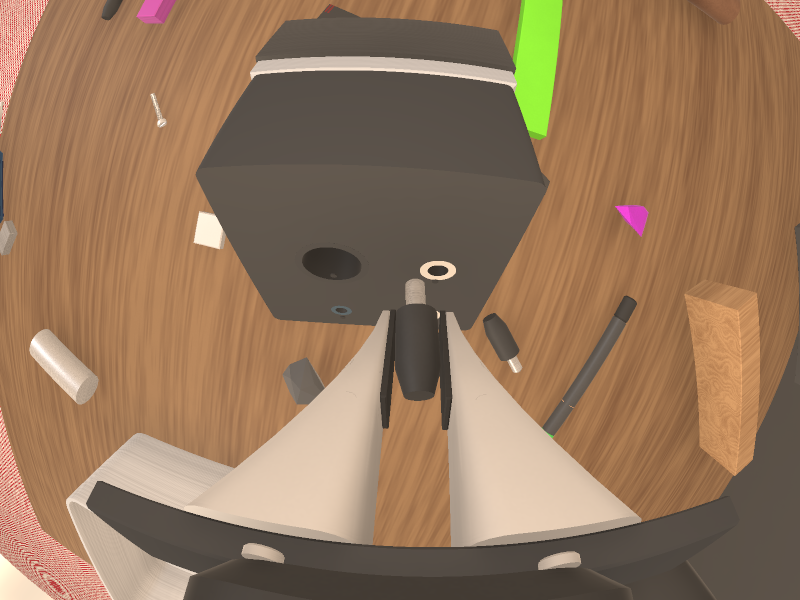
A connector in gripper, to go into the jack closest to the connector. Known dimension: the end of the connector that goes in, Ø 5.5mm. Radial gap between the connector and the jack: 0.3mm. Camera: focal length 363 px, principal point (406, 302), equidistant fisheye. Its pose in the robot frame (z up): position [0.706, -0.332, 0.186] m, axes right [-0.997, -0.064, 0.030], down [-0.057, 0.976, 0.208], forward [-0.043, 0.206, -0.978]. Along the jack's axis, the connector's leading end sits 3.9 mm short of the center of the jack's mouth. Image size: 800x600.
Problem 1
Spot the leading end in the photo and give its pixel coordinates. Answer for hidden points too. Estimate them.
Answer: (414, 282)
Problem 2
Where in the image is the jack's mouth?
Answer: (437, 270)
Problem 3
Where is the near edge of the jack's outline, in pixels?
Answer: (438, 265)
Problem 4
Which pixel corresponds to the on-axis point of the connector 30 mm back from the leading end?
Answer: (418, 380)
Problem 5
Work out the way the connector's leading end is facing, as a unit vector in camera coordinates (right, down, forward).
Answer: [-0.02, -0.83, 0.56]
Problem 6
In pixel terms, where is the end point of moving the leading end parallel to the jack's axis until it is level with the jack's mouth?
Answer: (415, 270)
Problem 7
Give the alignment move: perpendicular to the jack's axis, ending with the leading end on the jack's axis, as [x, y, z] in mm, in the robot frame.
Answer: [-6.6, -0.5, 0.6]
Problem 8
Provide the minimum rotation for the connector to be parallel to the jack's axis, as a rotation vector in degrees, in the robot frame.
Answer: [-7, 1, -2]
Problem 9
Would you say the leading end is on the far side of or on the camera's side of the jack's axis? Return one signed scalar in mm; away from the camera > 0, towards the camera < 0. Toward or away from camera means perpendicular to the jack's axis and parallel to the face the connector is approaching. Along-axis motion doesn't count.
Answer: 0.1
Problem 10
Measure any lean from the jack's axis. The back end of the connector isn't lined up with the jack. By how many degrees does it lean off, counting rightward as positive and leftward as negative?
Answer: +3.0°
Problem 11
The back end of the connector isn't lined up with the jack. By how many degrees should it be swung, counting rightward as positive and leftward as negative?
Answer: -3.0°
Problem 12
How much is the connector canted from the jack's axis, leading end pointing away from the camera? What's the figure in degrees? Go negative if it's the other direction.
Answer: 6.9
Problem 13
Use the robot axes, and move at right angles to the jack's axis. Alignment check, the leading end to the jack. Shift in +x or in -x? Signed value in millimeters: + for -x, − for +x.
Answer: 6.6
